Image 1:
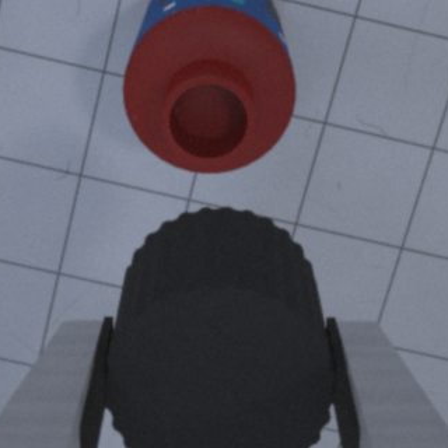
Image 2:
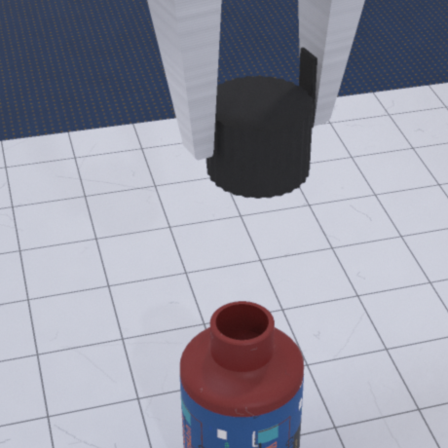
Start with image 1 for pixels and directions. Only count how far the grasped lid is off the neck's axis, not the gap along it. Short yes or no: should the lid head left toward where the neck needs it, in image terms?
Yes

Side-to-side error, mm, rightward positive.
2.5 mm

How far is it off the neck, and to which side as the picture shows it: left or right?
2.5 mm to the right

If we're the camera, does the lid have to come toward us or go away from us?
toward us
